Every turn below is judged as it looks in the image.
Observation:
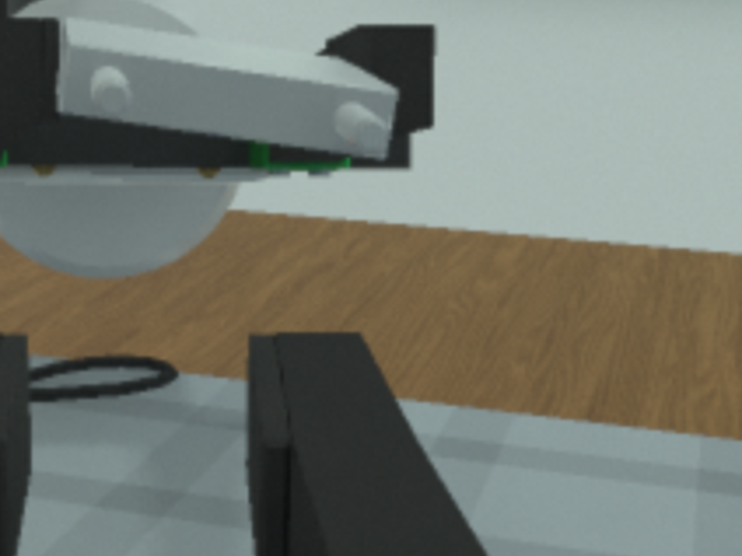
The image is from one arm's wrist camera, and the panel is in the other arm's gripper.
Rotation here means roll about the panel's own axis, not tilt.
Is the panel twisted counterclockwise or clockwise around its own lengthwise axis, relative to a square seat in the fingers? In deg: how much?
7° clockwise

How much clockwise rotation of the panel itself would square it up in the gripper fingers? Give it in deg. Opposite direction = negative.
-7
